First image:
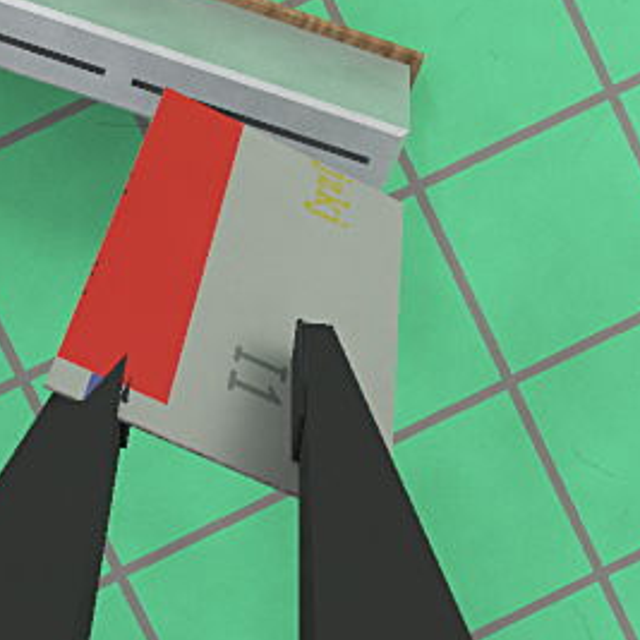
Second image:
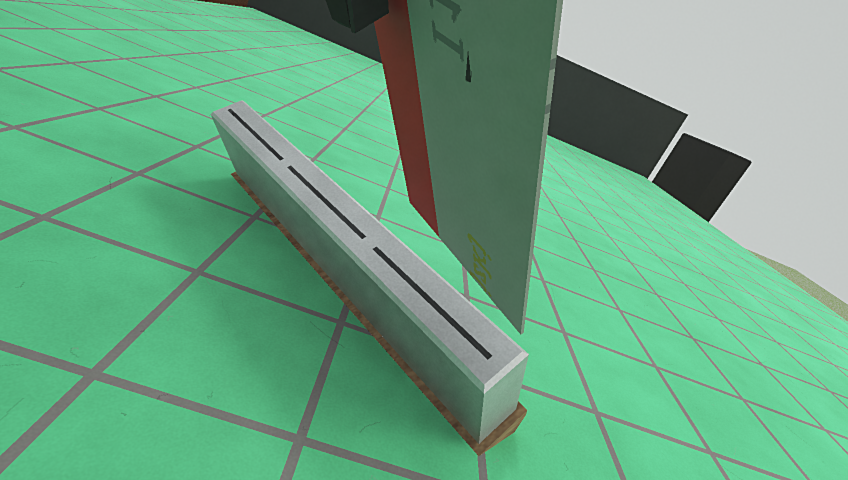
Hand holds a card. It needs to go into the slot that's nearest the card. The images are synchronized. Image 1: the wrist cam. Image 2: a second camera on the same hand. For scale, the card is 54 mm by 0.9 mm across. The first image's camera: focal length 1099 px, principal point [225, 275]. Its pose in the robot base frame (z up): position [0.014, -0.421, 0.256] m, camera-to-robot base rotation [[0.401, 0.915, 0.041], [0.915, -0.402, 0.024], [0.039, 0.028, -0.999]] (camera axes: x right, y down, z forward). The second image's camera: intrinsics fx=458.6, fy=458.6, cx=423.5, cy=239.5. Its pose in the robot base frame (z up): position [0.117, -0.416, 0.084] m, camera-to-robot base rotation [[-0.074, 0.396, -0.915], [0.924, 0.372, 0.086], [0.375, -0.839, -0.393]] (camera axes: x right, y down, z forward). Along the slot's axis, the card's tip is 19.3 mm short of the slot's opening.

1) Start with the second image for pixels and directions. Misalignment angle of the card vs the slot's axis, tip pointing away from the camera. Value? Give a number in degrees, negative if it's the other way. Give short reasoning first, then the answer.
If it were straight, the card would be seen about 40° from end-on
It's seen about 36° from end-on
Its rear end leans 40 - 36 = 4° closer to the camera, so its tip points farther from the camera
=> 4

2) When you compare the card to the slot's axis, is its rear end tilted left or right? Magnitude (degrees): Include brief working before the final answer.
Tip at [459, 259]
50 mm back along its center line: [445, 102]
If it were straight, that would be at [461, 92]
The difference has a component of 16.1 px left
At about 5.24 px/mm, that's 16.1 / 5.24 = 3.1 mm
Its rear end leans asin(3.1 / 50) = 4° that way, so its tip points right
=> 4° left

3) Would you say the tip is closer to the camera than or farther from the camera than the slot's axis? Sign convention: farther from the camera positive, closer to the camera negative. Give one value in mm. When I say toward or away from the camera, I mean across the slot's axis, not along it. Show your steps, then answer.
The second image: tip at [459, 259], slot at [426, 296]
The first image: tip at [286, 147], slot at [250, 121]
Let g be the gap along the axis, d the offset away from the second image's camera, and s the offset to the right in the second image
s ≈ 10.0 mm
In the second image it looks 9.2 mm out along the axis: 0.59 g + 0.81 d - 0.05 s = 9.2
In the first image it looks 2.9 mm out along the axis: 0.43 g - 0.61 d - 0.66 s = 2.9
Solving: g = 19.2 mm, d = -2.0 mm
=> -2.0

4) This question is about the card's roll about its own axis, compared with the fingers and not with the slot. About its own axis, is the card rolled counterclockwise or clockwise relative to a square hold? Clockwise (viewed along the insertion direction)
Clockwise

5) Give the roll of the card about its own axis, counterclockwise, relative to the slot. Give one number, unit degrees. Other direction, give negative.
-9

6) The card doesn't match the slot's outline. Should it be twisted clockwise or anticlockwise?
anticlockwise
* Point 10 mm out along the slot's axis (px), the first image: [245, 141]
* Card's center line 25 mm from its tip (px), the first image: [271, 217]
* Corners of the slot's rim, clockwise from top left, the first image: [134, 78], [368, 157], [365, 164], [132, 86]
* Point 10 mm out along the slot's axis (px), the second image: [424, 276]
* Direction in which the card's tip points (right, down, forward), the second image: [0.11, 0.63, 0.77]
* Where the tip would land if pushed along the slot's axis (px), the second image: [459, 301]
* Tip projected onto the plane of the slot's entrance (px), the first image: [294, 107]

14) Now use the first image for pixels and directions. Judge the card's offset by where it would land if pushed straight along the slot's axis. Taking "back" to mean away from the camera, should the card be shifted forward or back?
back

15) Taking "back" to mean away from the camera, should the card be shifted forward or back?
back
